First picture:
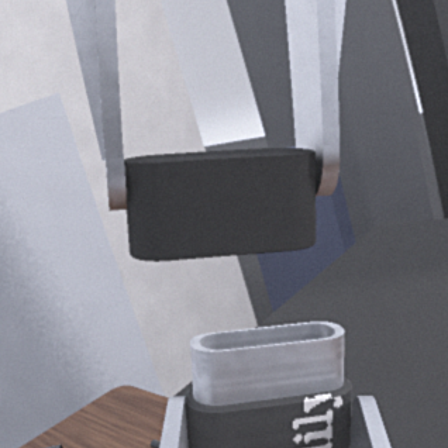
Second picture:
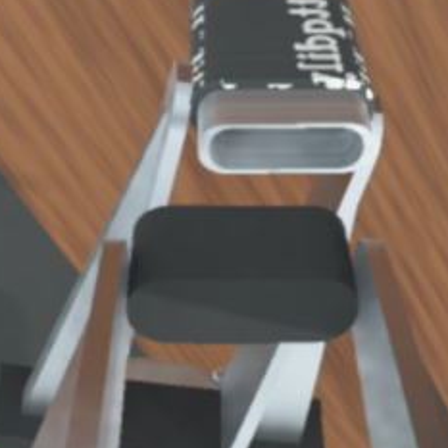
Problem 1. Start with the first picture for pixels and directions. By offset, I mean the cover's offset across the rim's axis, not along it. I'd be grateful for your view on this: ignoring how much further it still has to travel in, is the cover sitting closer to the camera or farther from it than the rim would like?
closer
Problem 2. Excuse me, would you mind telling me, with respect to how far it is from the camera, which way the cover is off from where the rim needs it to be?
Too near the camera
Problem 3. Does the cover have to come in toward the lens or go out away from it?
out
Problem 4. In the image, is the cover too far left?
Yes
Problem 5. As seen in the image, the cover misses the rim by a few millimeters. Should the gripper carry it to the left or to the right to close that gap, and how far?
To the right, 7.2 mm
